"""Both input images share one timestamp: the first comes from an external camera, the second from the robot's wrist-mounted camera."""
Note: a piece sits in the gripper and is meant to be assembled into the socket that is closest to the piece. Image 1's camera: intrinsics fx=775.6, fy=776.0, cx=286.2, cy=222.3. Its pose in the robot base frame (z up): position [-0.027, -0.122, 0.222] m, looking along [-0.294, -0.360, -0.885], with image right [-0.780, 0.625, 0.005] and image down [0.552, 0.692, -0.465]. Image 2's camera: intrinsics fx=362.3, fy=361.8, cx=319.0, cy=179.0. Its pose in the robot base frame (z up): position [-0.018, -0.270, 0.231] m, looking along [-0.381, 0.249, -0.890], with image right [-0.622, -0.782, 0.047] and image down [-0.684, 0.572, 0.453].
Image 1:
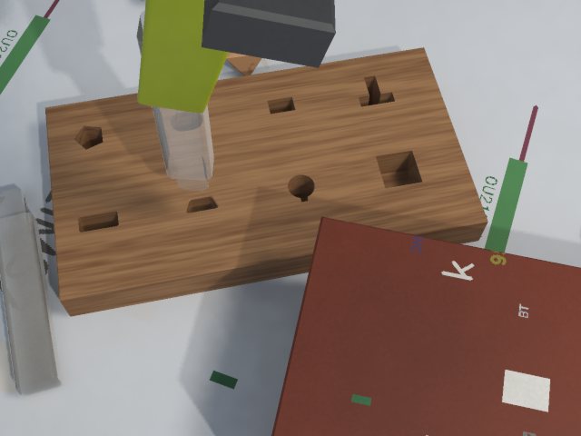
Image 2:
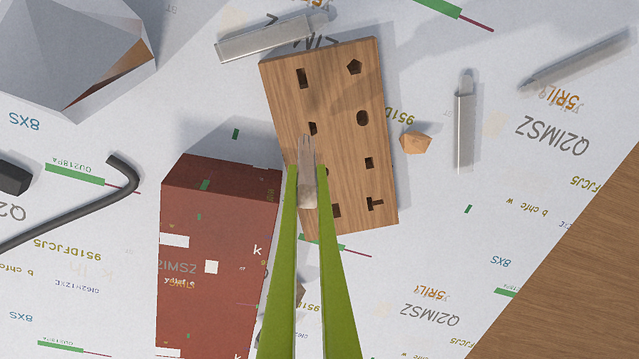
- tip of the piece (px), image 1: (194, 187)
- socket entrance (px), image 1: (201, 203)
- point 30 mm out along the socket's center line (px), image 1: (191, 150)
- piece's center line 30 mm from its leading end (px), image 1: (184, 127)
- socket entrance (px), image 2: (313, 128)
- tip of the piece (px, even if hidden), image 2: (306, 138)
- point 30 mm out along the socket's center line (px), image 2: (314, 146)
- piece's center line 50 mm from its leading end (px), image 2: (306, 178)
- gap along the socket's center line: 0.0179 m
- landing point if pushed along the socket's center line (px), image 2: (305, 128)
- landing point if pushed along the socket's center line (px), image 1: (200, 217)

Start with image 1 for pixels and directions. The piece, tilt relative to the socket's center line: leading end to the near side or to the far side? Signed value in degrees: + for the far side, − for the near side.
1

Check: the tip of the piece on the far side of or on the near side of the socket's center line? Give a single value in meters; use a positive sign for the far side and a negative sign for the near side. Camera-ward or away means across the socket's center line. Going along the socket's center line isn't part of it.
-0.0045

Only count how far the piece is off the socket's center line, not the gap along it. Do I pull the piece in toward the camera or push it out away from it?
Push it out away from the camera, 4.5 mm.

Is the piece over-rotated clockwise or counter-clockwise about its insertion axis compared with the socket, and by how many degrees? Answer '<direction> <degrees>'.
clockwise 14

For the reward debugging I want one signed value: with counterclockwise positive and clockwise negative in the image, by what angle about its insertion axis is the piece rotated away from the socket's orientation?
-14°

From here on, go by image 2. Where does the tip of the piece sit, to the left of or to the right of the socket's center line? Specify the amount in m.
left, 0.0047 m

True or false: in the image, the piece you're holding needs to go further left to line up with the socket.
False
